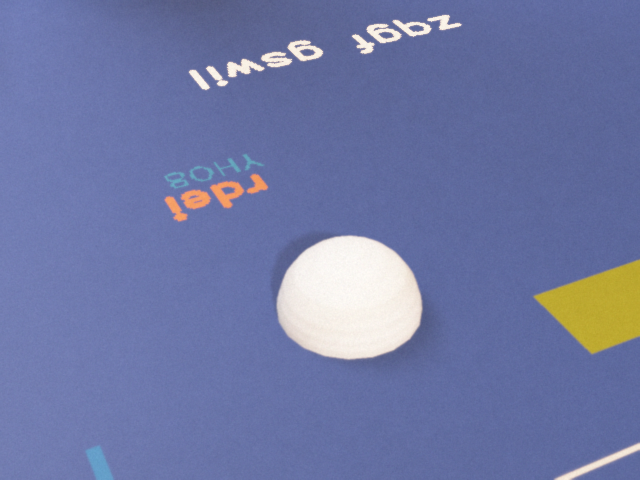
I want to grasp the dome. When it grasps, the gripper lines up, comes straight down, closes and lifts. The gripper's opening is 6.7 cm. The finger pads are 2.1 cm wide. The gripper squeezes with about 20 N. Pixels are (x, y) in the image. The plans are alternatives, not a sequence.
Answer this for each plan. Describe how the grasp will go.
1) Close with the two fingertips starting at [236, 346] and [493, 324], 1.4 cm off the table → The fingers miss it, and close on air.
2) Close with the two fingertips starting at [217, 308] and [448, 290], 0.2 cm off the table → It's held firmly, and lifts cleanly.
